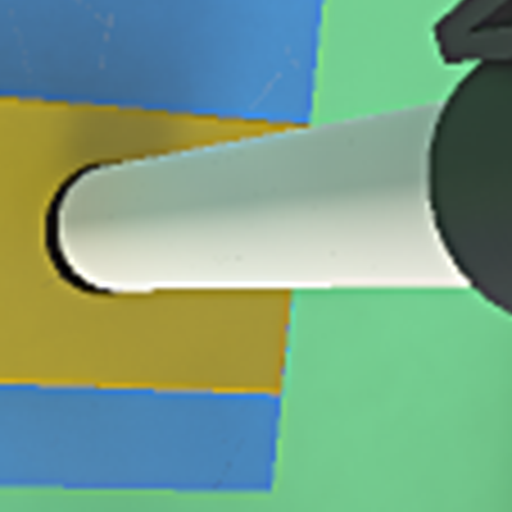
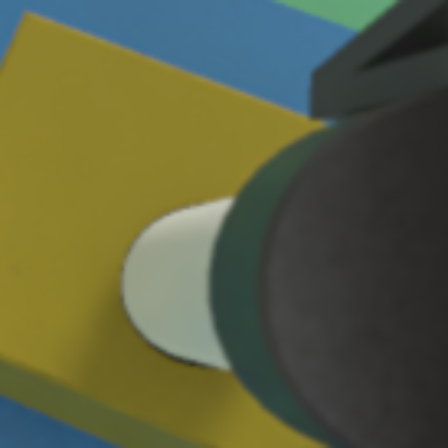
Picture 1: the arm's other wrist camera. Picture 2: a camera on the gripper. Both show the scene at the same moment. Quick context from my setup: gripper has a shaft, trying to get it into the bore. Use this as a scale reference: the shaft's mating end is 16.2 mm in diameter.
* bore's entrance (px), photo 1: (105, 228)
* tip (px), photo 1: (115, 227)
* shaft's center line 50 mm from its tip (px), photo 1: (332, 205)
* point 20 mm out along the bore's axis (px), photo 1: (184, 245)
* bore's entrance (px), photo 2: (207, 285)
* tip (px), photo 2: (202, 283)
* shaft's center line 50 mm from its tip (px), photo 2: (297, 284)
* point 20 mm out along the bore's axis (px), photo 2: (241, 254)
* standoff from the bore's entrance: 1.4 mm
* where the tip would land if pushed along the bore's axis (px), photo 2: (200, 285)
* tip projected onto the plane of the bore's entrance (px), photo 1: (110, 226)
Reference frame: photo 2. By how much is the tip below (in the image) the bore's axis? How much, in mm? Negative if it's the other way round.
0.0
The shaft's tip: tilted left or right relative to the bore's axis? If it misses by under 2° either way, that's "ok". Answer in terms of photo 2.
ok
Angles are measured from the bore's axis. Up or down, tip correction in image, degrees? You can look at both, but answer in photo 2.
Down 9°
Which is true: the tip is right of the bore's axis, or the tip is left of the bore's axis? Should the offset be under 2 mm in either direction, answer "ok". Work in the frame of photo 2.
ok
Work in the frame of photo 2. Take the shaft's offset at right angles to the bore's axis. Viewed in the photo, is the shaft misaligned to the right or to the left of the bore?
Left
